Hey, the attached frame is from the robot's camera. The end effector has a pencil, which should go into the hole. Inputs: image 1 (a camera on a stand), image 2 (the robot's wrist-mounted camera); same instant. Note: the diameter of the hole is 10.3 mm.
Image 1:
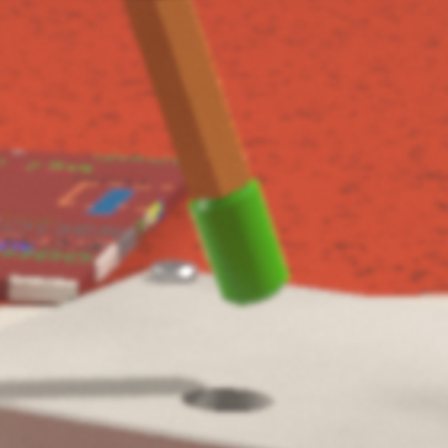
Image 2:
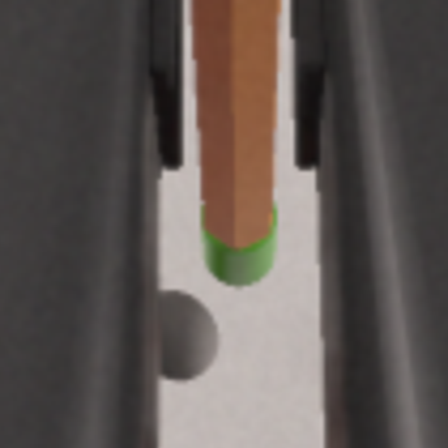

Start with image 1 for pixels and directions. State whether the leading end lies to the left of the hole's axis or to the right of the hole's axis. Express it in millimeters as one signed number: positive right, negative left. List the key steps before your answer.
Leading end at (257, 294), hole at (227, 400)
Gap along the axis ≈ 10.4 mm
Pushed straight in, it lands at (255, 385)
Its miss has a component of 27.1 px right
Scale that way ≈ 9.04 px/mm
Offset = 27.1 / 9.04 = 3.0 mm
=> +3.0
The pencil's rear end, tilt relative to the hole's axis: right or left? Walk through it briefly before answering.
Leading end at (257, 294)
30 mm back along its center line: (173, 47)
If it were straight, that would be at (264, 27)
The difference has a component of 90.3 px left
At about 9.14 px/mm, that's 90.3 / 9.14 = 9.9 mm
Its rear end leans asin(9.9 / 30) = 19° that way, so its leading end points right
=> Left
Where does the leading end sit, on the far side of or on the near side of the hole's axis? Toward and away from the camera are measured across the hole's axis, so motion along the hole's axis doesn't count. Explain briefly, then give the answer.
Image 1: leading end at (257, 294), hole at (227, 400)
Image 2: leading end at (239, 253), hole at (175, 334)
Let g be the gap along the axis, d the offset away from image 1's camera, and s the offset to the right in image 1
s ≈ 3.0 mm
In image 1 it looks 11.7 mm out along the axis: 0.96 g + 0.27 d = 11.7
In image 2 it looks 11.0 mm out along the axis: 0.45 g + 0.75 d + 0.49 s = 11.0
Solving: g = 10.4 mm, d = 6.5 mm
=> Far side
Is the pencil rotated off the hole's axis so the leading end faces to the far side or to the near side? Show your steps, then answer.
If it were straight, the pencil would be seen about 77° from end-on
It's seen about 70° from end-on
Its rear end leans 77 - 70 = 7° to the near side, so its leading end points to the far side
=> Far side
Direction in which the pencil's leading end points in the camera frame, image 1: [0.32, 0.92, 0.23]
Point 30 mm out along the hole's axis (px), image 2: (271, 234)
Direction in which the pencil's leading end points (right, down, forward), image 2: [0.04, 0.51, 0.86]
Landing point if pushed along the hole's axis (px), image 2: (207, 286)
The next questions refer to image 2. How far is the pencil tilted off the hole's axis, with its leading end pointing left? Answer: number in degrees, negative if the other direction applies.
-20
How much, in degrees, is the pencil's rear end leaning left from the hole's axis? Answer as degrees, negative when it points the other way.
+20
